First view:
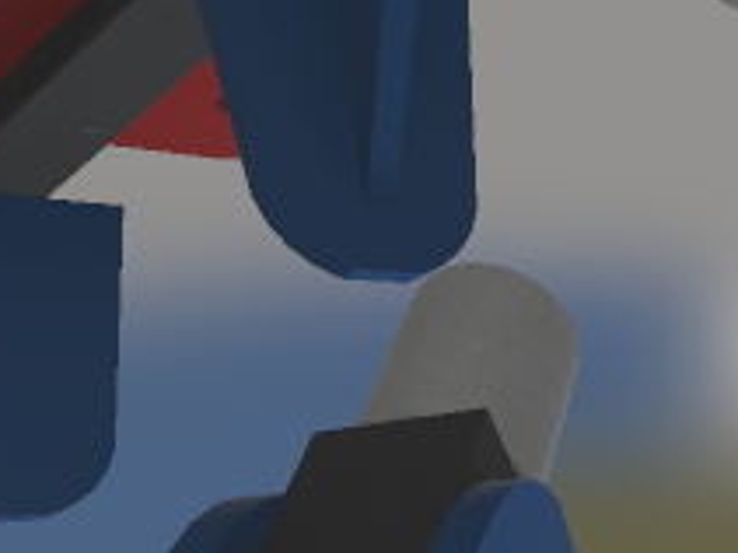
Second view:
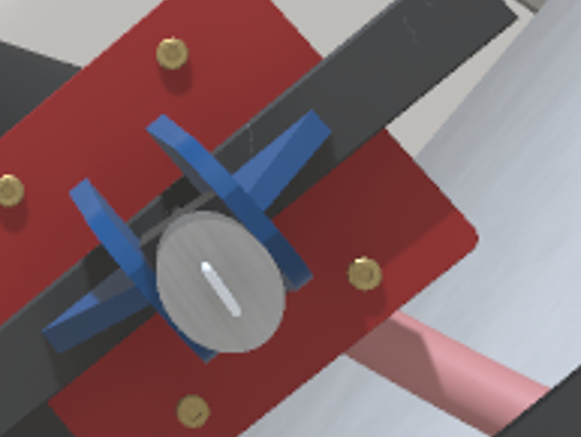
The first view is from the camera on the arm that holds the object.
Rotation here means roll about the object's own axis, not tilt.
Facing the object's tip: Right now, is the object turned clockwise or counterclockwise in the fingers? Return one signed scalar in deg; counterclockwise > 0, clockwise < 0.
-5
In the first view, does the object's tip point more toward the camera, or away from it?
away
